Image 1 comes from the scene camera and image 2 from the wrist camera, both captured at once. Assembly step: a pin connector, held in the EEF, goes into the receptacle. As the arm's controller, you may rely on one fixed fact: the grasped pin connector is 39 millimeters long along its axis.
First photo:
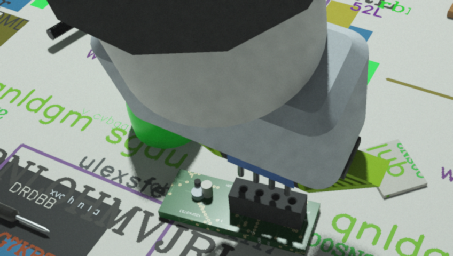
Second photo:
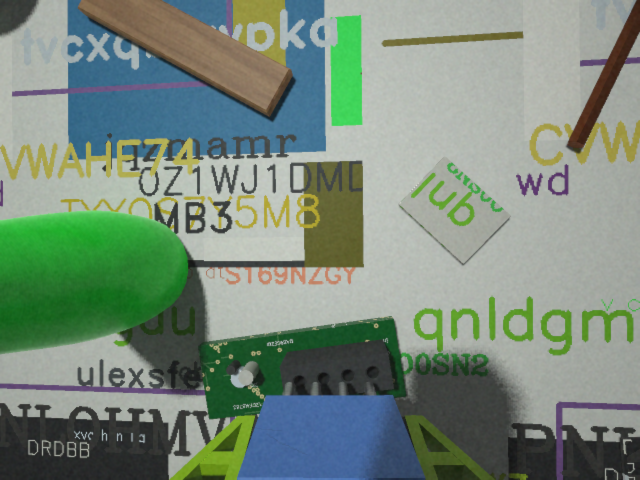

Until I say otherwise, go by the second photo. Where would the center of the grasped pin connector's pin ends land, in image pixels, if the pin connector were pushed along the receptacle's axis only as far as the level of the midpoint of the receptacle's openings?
[330, 376]
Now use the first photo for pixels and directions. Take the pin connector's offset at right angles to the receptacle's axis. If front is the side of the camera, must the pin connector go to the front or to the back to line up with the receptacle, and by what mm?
To the front, 1 mm.
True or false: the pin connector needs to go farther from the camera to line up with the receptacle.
False
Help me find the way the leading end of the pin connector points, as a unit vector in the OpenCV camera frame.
[0.03, 0.64, 0.77]
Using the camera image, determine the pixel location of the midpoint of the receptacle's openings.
[267, 194]
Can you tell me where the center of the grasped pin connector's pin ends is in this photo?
[263, 183]
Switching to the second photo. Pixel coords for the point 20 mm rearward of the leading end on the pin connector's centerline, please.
[329, 430]
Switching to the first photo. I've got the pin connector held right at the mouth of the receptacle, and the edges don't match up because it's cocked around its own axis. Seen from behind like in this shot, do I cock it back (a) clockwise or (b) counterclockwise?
b
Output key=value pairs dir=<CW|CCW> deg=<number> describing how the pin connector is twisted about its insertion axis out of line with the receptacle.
dir=CW deg=8
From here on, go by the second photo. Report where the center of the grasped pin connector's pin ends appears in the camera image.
[328, 386]
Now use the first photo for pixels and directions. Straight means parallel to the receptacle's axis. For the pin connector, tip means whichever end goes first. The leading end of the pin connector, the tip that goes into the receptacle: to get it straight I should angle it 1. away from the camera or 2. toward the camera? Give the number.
2
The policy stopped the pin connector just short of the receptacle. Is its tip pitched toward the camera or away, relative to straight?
Its tip is pitched away from the camera.
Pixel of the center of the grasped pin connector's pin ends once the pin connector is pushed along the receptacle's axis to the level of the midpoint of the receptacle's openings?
[264, 193]
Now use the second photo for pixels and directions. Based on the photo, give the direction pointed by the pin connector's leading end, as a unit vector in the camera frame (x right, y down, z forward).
[0.03, -0.04, 1.00]
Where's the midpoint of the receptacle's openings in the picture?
[335, 377]
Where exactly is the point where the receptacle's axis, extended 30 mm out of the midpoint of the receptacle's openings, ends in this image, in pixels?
[332, 436]
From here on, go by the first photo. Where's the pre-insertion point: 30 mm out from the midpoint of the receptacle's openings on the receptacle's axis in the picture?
[266, 153]
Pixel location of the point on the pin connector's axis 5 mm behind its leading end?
[264, 177]
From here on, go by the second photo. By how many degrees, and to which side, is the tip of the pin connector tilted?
4° to the left
